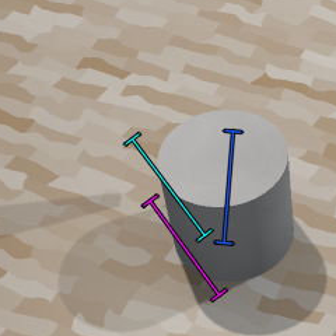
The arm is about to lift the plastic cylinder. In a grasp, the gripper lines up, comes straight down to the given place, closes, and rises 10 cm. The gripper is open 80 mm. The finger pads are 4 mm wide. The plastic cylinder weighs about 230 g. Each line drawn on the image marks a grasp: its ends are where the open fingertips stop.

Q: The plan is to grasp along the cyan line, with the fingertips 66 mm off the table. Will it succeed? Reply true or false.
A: false
